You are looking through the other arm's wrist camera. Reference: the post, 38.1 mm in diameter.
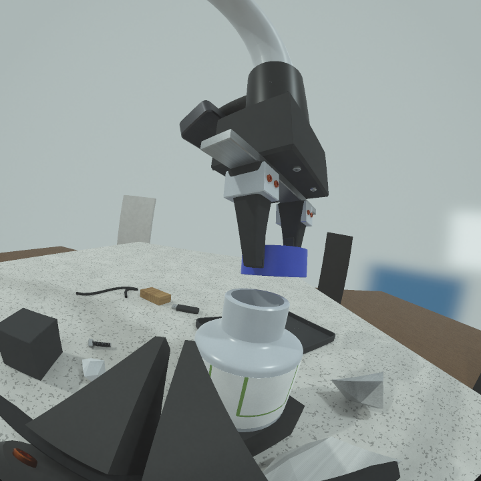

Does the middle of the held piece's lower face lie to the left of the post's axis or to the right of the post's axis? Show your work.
Leading end at (273, 275), post at (257, 297)
Gap along the axis ≈ 10.6 mm
Pushed straight on, it lands at (270, 291)
Its miss has a component of 11.8 px right
Scale that way ≈ 1.61 px/mm
Offset = 11.8 / 1.61 = 7.3 mm
=> Right
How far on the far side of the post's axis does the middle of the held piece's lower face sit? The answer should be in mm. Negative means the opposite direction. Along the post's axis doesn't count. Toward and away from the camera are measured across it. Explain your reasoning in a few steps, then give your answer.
Leading end at (273, 275), post at (257, 297)
Gap along the axis ≈ 10.6 mm
Pushed straight on, it lands at (270, 291)
Its miss has a component of 8.1 px to the far side
Scale that way ≈ 0.43 px/mm
Offset = 8.1 / 0.43 = 18.8 mm
=> 18.8
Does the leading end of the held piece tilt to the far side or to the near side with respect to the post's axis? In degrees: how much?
10° to the near side
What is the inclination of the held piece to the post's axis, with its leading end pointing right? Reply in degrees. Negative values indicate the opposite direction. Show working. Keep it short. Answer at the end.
Leading end at (273, 275)
10 mm back along its center line: (274, 260)
If it were straight, that would be at (276, 261)
The difference has a component of 1.6 px left
At about 1.52 px/mm, that's 1.6 / 1.52 = 1.1 mm
Its tail end leans asin(1.1 / 10) = 6° that way, so its leading end points right
=> 6
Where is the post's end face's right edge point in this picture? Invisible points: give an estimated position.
(288, 302)
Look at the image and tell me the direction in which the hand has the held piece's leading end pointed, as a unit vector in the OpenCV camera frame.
[-0.07, 0.98, -0.17]
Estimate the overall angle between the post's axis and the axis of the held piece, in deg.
11
